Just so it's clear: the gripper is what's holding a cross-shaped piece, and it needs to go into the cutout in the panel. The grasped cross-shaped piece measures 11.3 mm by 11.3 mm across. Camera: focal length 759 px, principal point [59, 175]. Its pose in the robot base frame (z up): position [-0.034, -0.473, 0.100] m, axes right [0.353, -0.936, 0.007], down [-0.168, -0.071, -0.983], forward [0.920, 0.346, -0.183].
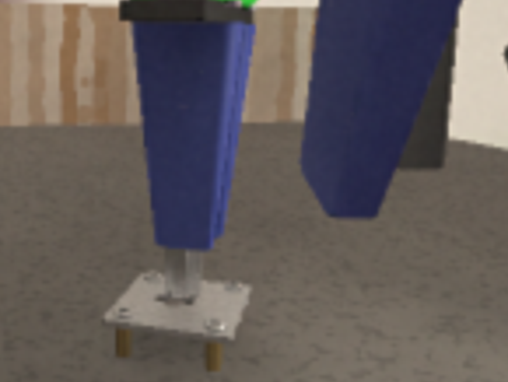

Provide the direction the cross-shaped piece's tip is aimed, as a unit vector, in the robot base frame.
[-0.01, -0.01, -1.00]
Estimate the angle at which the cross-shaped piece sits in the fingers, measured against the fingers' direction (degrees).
0°
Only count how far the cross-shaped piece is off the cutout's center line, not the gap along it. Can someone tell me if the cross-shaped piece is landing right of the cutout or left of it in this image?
It's landing right of it.
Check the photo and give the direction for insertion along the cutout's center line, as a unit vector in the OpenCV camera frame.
[-0.01, 0.98, 0.18]
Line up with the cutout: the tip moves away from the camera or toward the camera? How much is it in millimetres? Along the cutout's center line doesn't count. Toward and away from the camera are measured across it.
Hard to tell from this view: somewhere between 11.0 mm toward and 4.0 mm away. I'd look again from closer, or from another side.
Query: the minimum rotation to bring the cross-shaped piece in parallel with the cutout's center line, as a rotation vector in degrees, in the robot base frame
[1, 0, 0]
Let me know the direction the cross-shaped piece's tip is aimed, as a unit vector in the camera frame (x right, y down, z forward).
[0.00, 0.98, 0.17]
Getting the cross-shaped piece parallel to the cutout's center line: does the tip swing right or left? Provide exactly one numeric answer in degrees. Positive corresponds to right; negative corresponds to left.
-1
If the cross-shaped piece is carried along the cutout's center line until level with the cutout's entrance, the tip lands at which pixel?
[182, 300]
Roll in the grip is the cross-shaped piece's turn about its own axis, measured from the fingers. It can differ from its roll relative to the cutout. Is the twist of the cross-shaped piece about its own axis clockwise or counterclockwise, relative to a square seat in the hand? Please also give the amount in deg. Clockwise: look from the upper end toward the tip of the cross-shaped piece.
Can't tell exactly from this view: probably between 24° clockwise and 23° counterclockwise. I'd look again from closer, or from another side.
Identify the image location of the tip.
[182, 294]
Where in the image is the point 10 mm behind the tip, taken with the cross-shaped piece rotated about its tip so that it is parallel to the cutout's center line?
[183, 265]
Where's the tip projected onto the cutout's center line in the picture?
[173, 293]
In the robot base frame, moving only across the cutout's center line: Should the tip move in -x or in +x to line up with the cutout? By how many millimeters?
Unclear from this view: somewhere between 10.0 mm -x and 3.0 mm +x. A closer look or another angle would help.
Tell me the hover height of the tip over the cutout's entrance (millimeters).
1.9 mm
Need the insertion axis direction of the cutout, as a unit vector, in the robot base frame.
[0.00, 0.00, -1.00]
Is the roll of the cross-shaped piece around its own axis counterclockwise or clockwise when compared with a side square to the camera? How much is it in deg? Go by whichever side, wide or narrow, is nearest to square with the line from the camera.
Can't tell exactly from this view: probably between 30° clockwise and 18° counterclockwise. A closer look or another angle would help.
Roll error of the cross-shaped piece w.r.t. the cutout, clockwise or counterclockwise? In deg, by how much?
Can't tell exactly from this view: somewhere between 10° clockwise and 37° counterclockwise. I'd look again from closer, or from another side.
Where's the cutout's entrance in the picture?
[173, 299]
